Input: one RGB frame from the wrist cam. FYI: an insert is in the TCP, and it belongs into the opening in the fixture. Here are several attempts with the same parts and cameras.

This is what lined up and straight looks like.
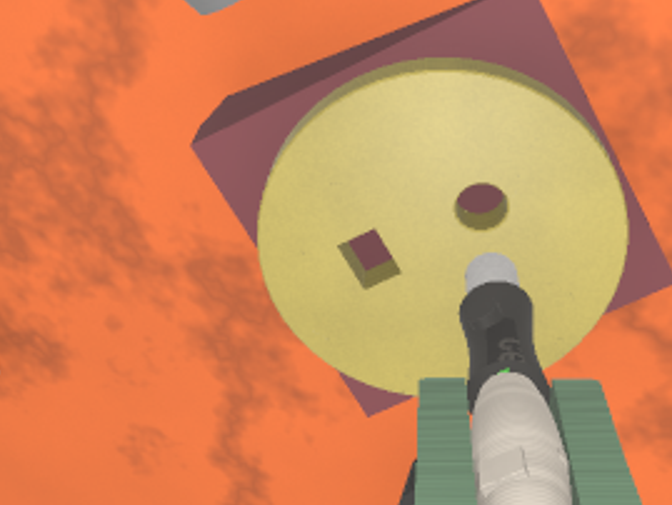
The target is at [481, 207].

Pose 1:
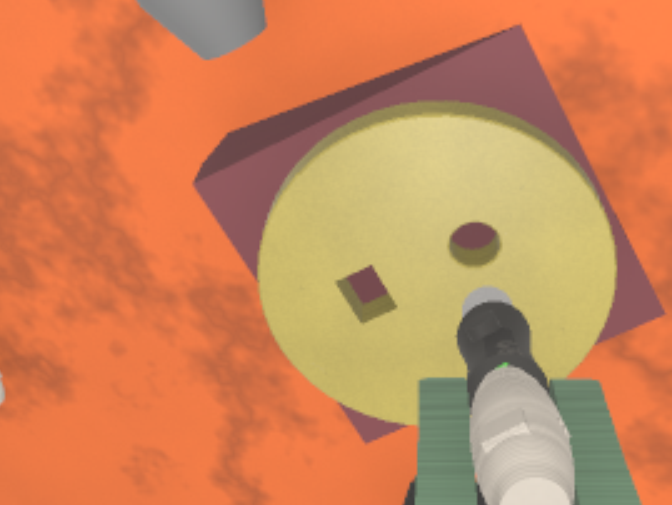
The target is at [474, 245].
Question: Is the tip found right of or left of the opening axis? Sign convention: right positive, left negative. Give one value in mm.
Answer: 0.8
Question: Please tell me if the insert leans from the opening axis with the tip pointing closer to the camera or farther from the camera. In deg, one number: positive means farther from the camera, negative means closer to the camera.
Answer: 12.4
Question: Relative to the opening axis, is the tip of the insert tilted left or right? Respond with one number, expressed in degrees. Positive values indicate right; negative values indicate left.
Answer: -2.3
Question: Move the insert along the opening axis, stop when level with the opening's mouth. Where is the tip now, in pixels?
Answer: [477, 230]
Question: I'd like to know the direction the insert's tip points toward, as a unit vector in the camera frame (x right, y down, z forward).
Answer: [-0.03, -0.14, 0.99]

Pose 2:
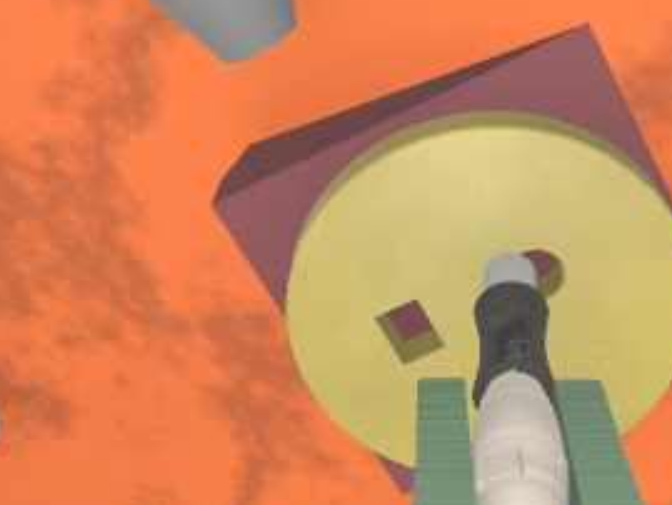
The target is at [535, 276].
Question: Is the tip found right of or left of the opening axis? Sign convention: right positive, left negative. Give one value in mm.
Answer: -4.0
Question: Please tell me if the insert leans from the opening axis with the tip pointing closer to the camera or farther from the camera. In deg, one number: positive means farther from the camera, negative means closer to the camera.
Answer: 0.8
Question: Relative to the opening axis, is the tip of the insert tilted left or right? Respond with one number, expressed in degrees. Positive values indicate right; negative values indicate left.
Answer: 3.9
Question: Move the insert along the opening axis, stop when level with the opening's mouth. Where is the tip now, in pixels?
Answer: [508, 265]
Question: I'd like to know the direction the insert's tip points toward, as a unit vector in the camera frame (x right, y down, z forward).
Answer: [0.05, -0.35, 0.94]

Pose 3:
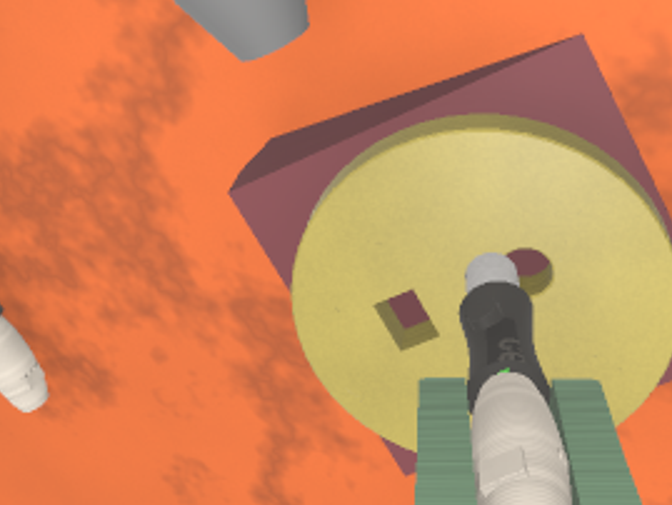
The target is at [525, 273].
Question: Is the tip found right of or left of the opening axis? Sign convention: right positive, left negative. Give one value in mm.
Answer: -5.7
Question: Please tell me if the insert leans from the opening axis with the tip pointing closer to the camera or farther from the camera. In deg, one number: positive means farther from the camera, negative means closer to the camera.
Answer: -0.2
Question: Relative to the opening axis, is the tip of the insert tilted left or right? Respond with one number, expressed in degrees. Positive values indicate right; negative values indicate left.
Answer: -5.2
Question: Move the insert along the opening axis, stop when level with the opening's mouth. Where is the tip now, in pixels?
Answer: [491, 241]
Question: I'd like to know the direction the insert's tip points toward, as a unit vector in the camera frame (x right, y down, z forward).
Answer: [-0.02, -0.35, 0.94]

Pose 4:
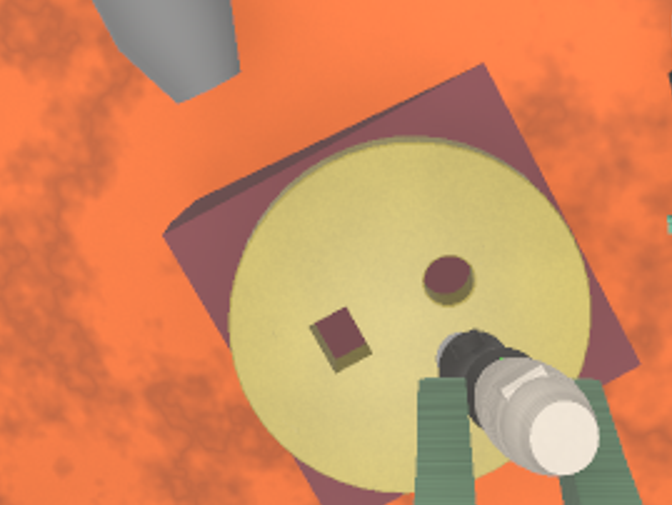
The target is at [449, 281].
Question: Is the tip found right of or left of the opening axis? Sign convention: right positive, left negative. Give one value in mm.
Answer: -2.2
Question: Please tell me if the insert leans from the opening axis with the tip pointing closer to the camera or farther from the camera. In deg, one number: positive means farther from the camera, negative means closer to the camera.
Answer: 12.1
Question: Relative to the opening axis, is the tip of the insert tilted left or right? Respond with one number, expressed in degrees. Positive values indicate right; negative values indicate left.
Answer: -8.1
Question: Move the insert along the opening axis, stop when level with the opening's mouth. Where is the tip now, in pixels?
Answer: [444, 303]
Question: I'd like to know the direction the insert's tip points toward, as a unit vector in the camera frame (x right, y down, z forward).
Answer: [-0.16, 0.13, 0.98]
